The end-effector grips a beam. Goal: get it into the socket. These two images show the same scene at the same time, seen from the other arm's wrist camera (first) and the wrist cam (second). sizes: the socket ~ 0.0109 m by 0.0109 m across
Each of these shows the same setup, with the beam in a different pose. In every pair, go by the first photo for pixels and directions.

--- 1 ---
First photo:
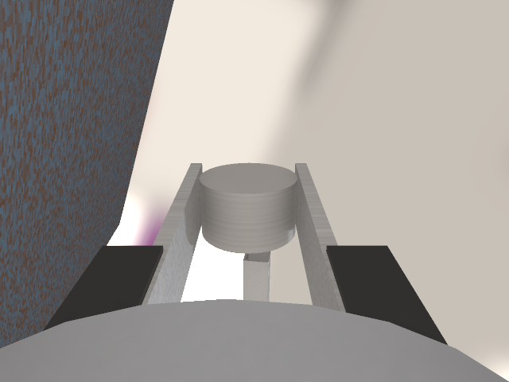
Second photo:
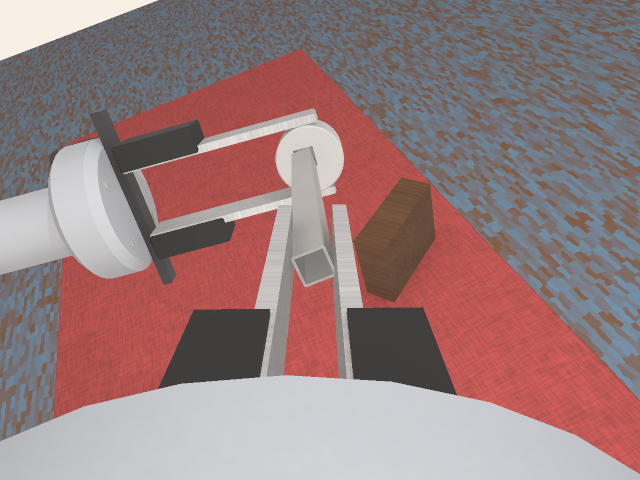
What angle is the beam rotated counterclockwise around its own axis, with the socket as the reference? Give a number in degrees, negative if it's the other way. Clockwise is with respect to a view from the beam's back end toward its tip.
7
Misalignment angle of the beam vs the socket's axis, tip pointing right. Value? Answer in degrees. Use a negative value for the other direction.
1

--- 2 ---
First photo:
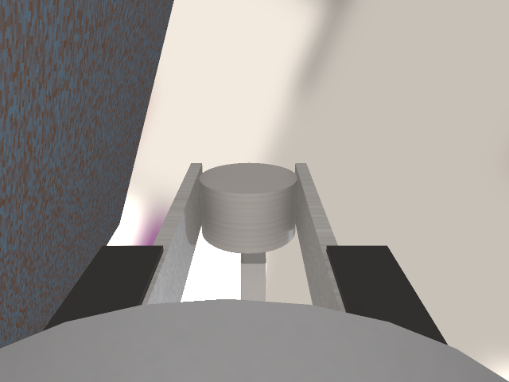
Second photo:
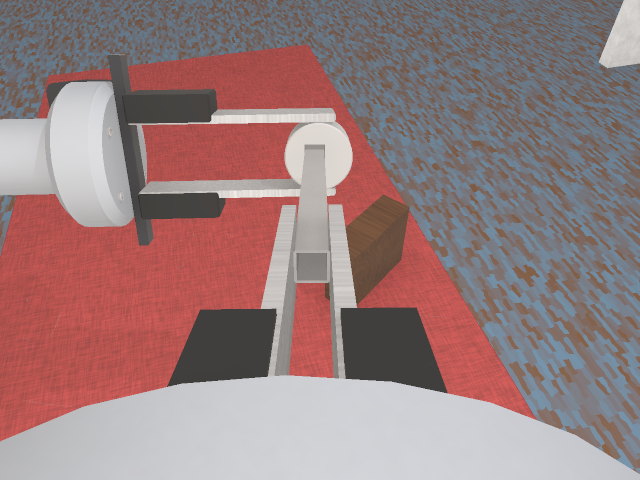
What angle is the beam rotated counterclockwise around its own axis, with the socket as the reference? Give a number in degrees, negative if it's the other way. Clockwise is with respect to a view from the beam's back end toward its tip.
0
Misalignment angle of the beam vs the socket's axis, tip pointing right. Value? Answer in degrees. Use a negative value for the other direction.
0

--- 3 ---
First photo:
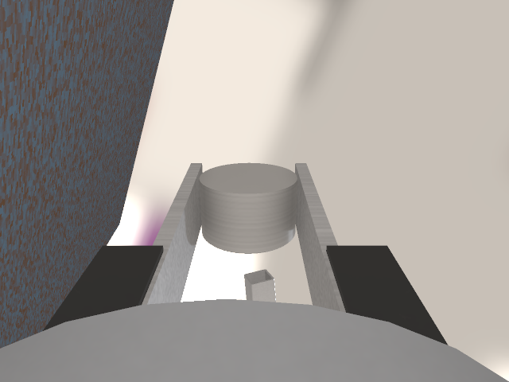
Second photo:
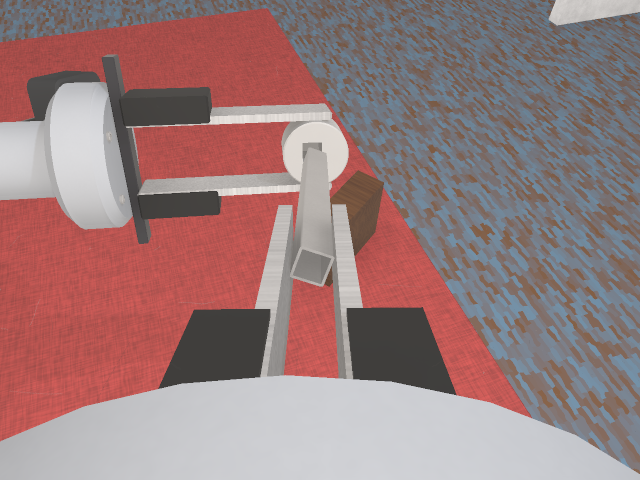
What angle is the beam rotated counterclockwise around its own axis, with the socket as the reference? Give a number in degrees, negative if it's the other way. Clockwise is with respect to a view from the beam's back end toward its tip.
-20
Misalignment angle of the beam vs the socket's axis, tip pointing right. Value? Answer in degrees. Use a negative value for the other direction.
-5

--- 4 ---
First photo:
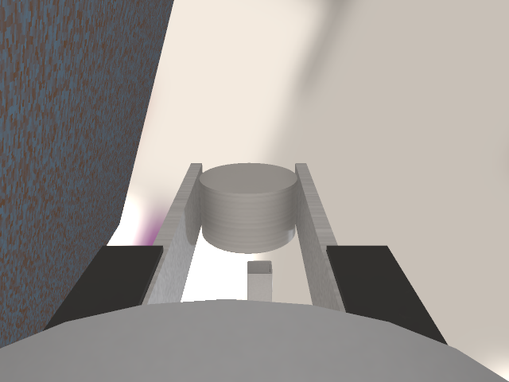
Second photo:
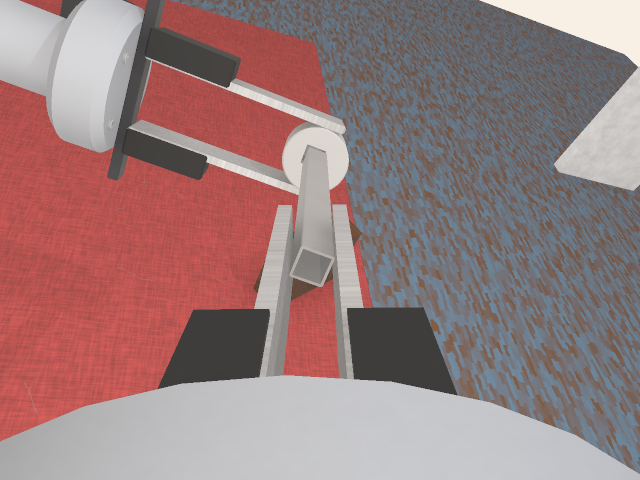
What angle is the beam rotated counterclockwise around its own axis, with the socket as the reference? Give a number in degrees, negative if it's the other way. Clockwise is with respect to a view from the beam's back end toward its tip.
0
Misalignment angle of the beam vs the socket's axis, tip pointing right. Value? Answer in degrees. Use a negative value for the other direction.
0

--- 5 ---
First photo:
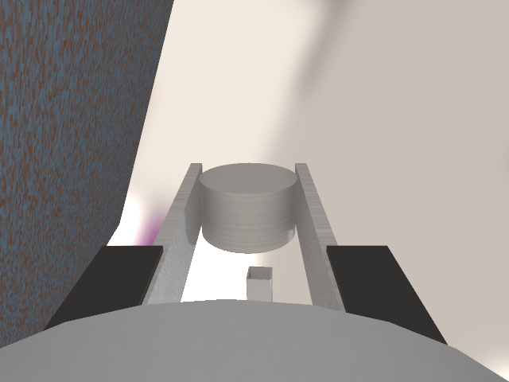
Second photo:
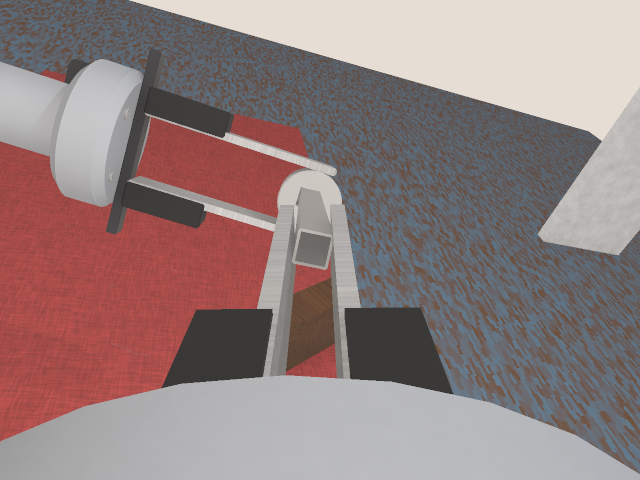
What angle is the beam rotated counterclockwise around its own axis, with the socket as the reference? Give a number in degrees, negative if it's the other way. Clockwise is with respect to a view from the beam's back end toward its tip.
6
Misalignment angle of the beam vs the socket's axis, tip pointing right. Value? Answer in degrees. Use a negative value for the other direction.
-1

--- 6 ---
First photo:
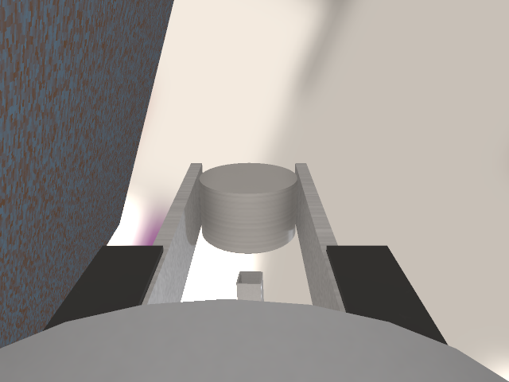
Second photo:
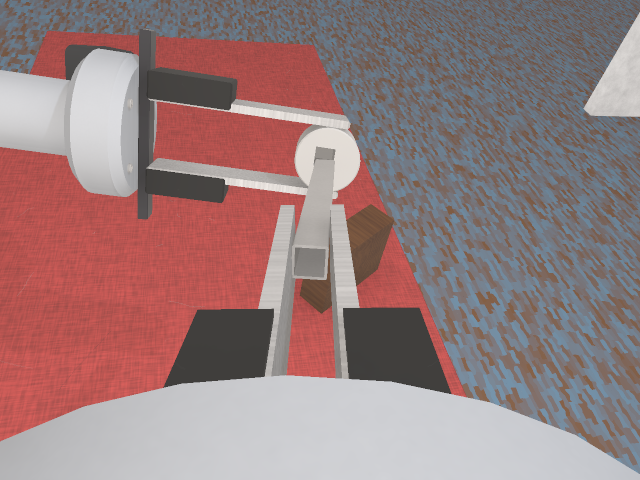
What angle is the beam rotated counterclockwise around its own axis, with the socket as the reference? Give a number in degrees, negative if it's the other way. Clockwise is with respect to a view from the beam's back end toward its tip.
6
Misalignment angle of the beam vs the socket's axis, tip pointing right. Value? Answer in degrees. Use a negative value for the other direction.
-2
